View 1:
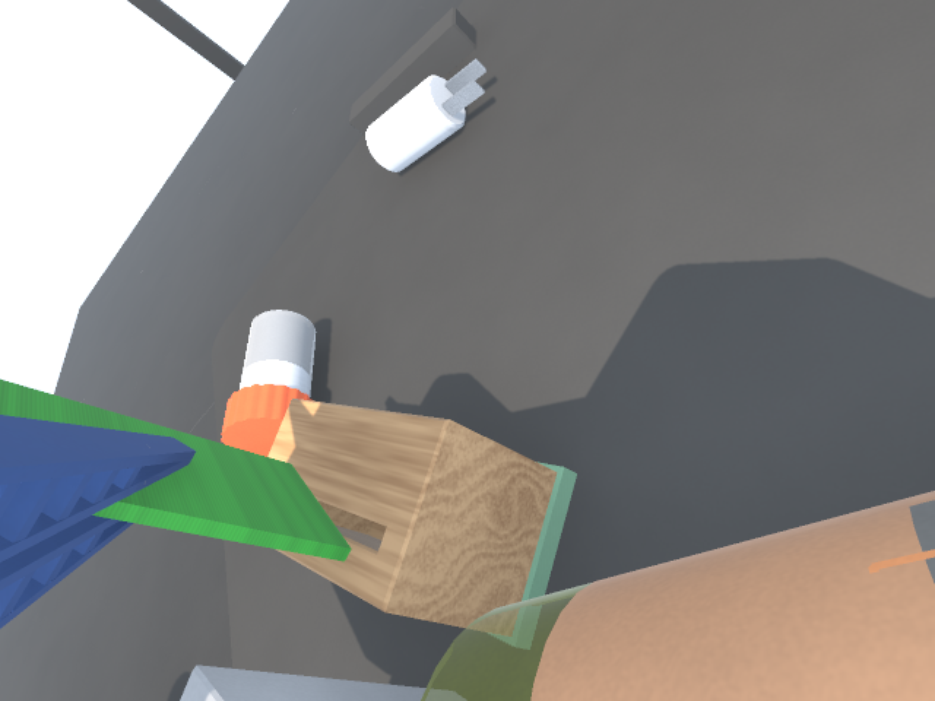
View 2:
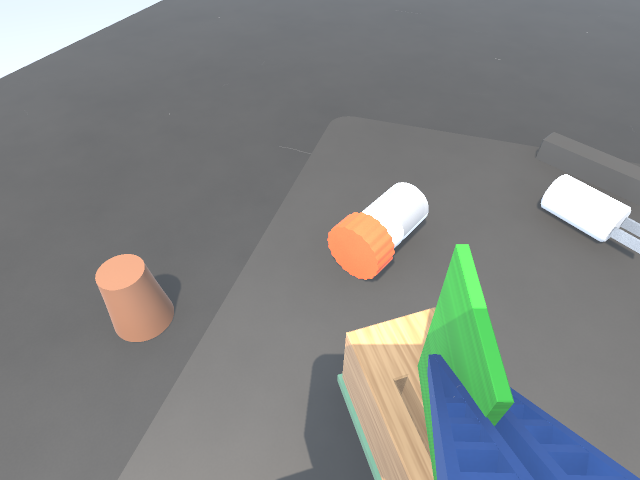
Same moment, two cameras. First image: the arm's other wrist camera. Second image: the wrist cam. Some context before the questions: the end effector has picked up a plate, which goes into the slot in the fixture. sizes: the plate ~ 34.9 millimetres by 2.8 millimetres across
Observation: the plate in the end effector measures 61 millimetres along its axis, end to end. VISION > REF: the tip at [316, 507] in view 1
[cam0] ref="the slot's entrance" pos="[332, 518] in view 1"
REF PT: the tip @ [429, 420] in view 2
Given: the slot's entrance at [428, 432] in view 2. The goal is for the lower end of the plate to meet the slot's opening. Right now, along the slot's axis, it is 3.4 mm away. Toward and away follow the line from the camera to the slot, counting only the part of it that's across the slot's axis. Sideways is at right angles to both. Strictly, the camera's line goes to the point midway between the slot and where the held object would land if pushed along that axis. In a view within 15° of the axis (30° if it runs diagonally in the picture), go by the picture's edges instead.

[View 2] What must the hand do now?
Swing the plate's back end 3 degrees away from the viewer, pivoting on its tip. Turn it 19 degrees anticlockwise, as seen from its back end. Shift the plate 1.1 mm to the right and 2.0 mm toward the viewer. Then guide it straight in.
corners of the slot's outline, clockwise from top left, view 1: [296, 492], [384, 526], [376, 550], [289, 511]
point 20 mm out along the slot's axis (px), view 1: [247, 493]
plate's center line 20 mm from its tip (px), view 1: [229, 486]
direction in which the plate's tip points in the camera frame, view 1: [0.68, 0.36, 0.64]
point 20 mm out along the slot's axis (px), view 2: [442, 405]
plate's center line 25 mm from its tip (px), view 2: [445, 386]
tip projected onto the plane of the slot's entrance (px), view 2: [427, 424]
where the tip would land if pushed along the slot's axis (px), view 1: [328, 511]
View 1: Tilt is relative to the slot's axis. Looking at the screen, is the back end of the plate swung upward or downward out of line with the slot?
downward
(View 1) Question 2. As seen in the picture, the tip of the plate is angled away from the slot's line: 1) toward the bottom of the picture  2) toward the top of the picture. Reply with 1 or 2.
2
